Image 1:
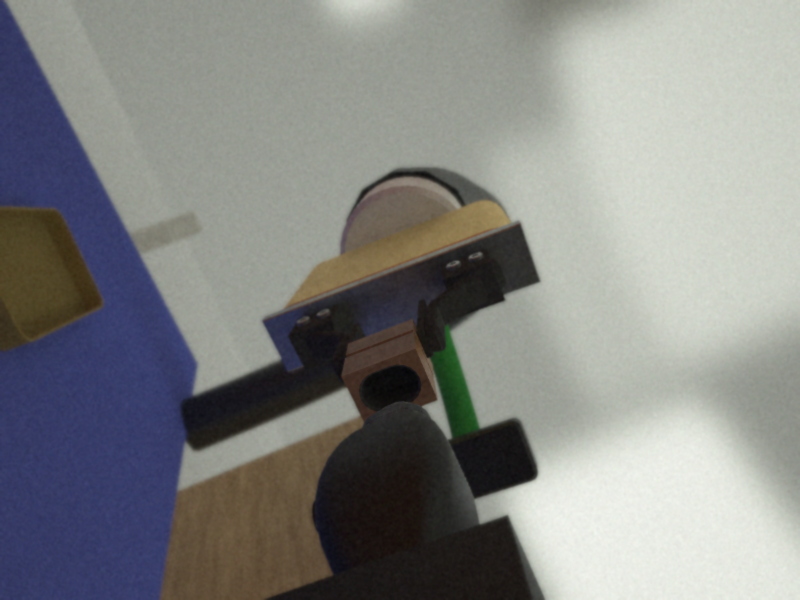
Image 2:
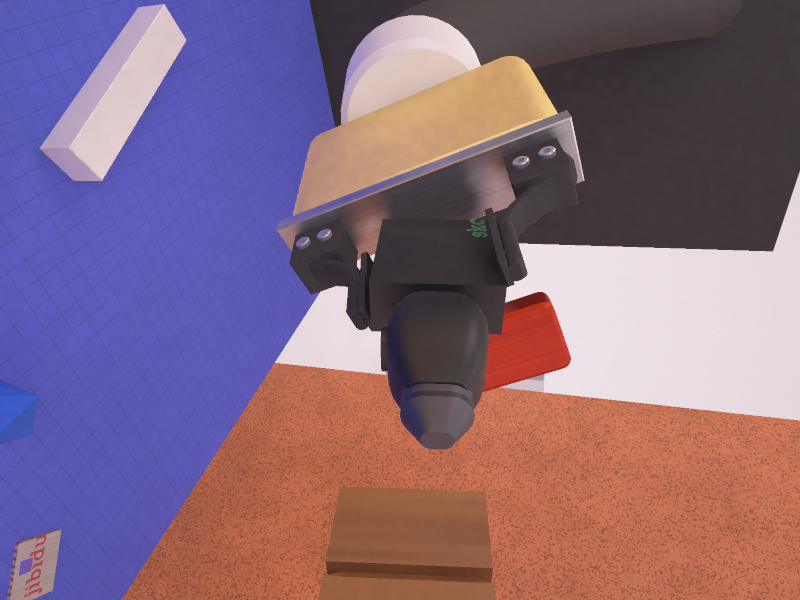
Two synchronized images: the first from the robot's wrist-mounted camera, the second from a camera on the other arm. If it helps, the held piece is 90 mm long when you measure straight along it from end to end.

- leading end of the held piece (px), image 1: (396, 412)
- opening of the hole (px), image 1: (390, 388)
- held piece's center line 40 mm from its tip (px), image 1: (399, 558)
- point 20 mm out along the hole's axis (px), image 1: (389, 430)
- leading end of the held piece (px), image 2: (437, 440)
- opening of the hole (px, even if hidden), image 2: (412, 526)
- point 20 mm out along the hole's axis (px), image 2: (416, 431)
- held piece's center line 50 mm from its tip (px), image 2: (436, 303)
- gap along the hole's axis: 23.1 mm
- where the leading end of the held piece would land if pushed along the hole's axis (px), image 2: (437, 549)
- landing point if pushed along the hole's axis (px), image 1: (396, 366)
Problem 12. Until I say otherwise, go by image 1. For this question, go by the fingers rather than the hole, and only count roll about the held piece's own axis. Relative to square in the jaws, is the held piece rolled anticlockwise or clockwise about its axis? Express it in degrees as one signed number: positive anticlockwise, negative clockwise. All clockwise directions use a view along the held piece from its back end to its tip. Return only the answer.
+22
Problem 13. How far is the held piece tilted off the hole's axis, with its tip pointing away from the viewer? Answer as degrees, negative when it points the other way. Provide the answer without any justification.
-1
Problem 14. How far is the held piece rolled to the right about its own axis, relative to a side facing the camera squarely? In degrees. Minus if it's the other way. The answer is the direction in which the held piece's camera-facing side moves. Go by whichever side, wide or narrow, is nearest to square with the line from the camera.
-22
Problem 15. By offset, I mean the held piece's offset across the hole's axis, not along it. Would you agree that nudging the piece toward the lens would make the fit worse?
Yes
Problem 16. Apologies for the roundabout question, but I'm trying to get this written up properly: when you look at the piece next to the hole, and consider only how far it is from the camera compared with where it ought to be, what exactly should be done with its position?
Move it farther from the camera
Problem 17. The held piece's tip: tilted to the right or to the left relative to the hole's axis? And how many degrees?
0 deg
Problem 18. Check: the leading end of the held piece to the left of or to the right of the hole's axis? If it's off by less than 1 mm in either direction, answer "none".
right
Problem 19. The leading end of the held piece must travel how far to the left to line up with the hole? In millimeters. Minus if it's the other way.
+1.5
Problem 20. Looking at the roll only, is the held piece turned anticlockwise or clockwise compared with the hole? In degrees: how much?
anticlockwise, 1 deg
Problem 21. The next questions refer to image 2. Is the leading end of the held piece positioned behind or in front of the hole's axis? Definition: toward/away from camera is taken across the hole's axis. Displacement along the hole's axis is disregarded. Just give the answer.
behind
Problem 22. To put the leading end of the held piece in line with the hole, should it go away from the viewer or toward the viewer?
toward
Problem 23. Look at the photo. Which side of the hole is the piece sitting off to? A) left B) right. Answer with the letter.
B
